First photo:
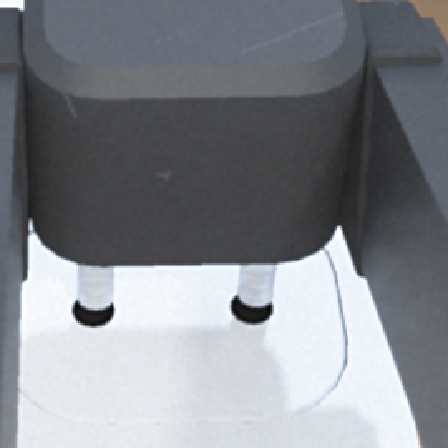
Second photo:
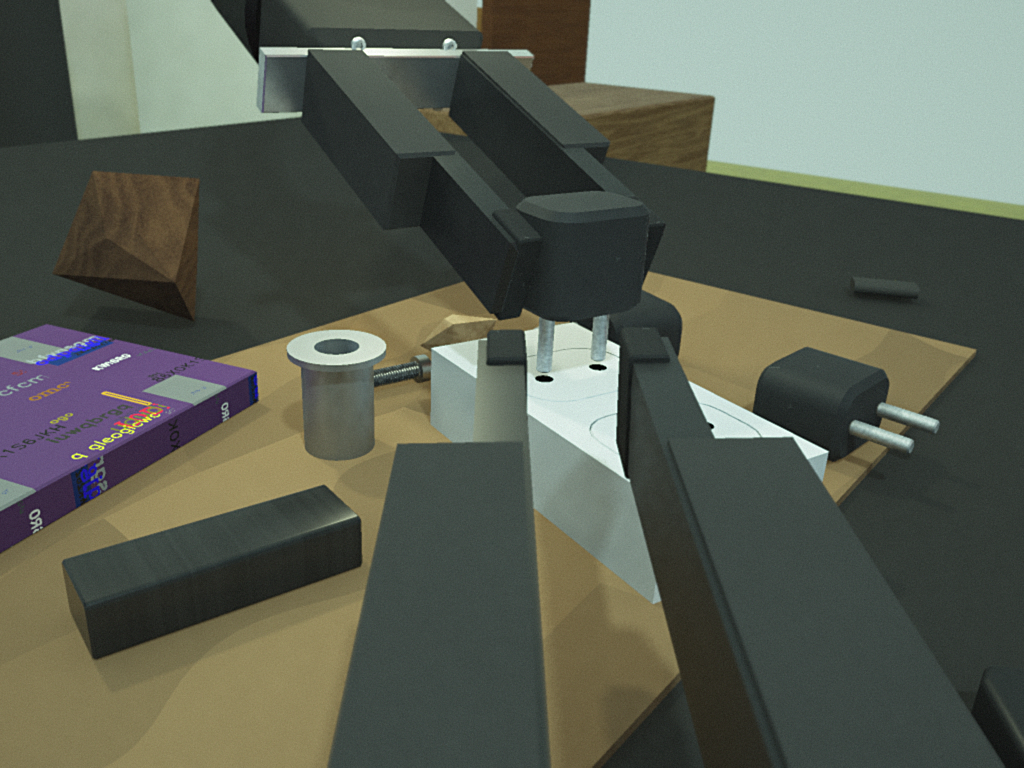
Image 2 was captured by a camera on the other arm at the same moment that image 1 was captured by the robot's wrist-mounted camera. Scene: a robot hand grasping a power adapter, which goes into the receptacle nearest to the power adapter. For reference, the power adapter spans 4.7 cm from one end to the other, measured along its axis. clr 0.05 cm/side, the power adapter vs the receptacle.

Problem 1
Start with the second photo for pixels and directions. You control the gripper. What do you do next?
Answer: It's lined up and straight, so slide it straight in.

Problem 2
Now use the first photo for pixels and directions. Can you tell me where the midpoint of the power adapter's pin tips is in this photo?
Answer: (175, 296)

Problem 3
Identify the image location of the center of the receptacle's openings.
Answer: (172, 308)

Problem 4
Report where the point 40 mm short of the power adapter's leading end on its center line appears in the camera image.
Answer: (189, 45)

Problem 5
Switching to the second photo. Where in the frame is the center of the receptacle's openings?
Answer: (571, 372)

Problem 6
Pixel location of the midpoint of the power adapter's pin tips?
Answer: (571, 364)

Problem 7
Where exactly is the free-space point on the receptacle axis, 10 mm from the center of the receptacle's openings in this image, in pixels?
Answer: (574, 340)

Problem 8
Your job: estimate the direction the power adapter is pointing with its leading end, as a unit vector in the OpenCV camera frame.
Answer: [-0.05, 0.92, 0.39]

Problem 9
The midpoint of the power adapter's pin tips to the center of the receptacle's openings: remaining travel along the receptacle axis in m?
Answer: 0.0025 m

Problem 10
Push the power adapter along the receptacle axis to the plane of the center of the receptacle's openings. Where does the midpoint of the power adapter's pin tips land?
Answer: (570, 373)

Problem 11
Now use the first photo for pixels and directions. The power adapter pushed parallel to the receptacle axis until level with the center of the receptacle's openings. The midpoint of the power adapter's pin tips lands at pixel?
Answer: (174, 309)
